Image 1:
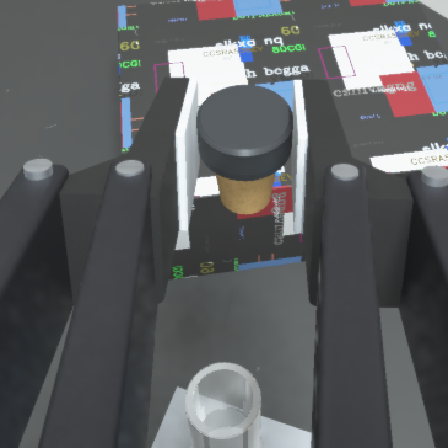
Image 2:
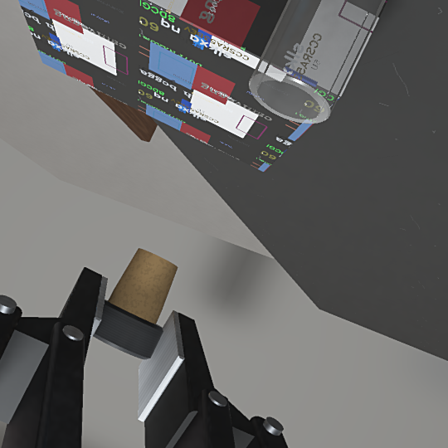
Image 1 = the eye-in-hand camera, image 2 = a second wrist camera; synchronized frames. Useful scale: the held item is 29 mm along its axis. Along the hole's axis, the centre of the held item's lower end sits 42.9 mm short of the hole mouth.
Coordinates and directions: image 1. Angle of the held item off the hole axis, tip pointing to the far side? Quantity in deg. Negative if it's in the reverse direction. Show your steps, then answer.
Tip at (245, 193)
20 mm back along its center line: (245, 141)
If it were straight, that would be at (245, 141)
The difference has a component of 0.0 px to the near side
At about 3.27 px/mm, that's 0.0 / 3.27 = 0.0 mm
Its back end leans asin(0.0 / 20) = 0° that way
=> 0
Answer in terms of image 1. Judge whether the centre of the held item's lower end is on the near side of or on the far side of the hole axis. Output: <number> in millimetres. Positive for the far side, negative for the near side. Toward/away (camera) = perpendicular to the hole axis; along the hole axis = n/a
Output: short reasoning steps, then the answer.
Image 1: tip at (245, 193), hole at (223, 398)
Image 2: tip at (158, 257), hole at (288, 100)
Let g be the gap along the axis, d the offset away from image 1's camera, and s the offset to the right in image 1
s ≈ 7.7 mm
In image 1 it looks 47.3 mm out along the axis: 0.36 g + 0.93 d - 0.05 s = 47.3
In image 2 it looks 52.4 mm out along the axis: 0.91 g + 0.4 d - 0.08 s = 52.4
Solving: g = 43.0 mm, d = 34.6 mm
=> 34.6
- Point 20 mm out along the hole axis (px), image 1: (220, 366)
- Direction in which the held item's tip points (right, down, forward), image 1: [-0.02, 0.68, 0.73]
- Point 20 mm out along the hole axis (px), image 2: (250, 179)
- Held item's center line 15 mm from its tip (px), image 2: (136, 303)
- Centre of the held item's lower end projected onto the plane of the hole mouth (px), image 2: (221, 125)
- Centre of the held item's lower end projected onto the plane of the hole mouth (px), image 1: (246, 280)
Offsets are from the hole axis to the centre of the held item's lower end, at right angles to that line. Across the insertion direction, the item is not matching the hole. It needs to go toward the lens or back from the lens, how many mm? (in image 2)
Toward the lens, 33.0 mm.
